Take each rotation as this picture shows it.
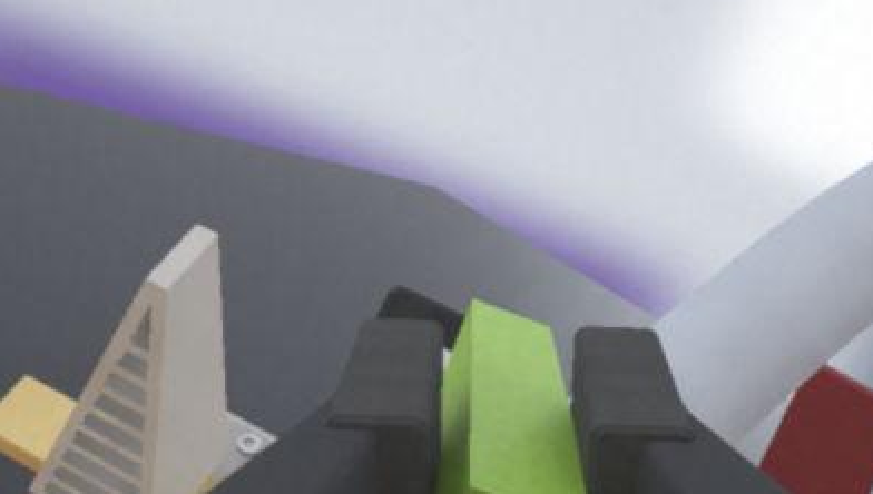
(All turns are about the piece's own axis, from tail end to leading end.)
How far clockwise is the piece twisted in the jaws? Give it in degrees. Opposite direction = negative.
19
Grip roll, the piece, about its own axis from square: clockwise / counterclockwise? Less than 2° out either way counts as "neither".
Clockwise
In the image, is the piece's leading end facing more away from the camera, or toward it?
Away
